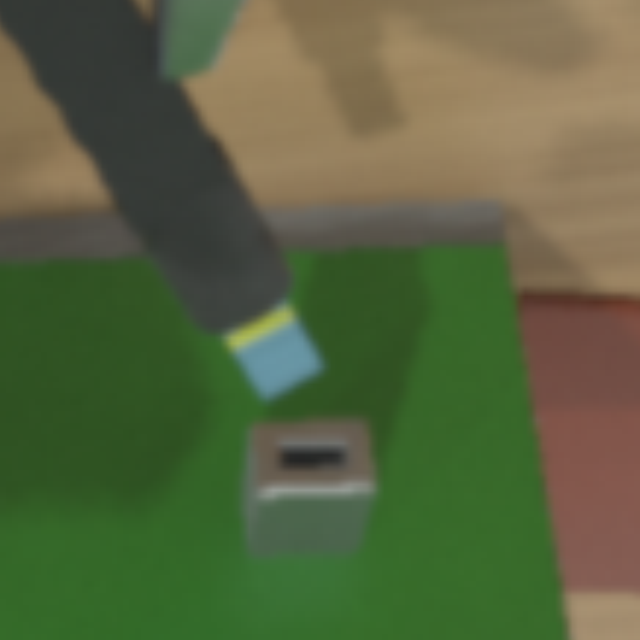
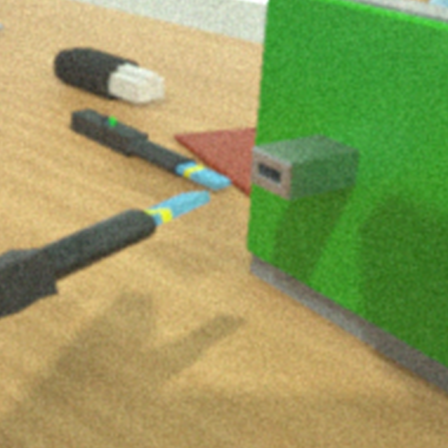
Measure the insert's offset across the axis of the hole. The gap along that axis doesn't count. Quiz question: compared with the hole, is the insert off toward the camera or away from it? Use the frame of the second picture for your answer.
Toward it
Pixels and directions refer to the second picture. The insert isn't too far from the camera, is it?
No, it isn't.
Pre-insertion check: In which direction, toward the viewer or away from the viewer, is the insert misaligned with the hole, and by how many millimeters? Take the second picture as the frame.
Toward the viewer, 3.0 mm
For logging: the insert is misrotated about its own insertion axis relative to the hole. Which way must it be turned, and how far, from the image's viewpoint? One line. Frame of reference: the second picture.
clockwise 20.1 degrees
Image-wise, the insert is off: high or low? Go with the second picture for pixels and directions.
Low
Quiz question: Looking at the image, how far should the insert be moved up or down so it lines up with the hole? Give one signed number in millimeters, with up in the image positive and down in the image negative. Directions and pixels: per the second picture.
+1.3 mm
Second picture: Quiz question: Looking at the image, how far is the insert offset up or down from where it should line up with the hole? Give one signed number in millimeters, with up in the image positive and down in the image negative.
-1.3 mm
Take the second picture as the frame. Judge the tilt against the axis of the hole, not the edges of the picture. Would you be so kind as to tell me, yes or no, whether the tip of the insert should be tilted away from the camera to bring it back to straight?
No
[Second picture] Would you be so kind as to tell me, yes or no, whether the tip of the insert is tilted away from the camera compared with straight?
Yes
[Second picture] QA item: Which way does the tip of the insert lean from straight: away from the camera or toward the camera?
The tip leans 15.1° away from the camera.
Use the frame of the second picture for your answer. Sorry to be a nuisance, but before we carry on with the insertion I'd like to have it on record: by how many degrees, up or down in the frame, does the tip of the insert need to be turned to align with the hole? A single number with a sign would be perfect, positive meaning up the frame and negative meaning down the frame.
-7.7°
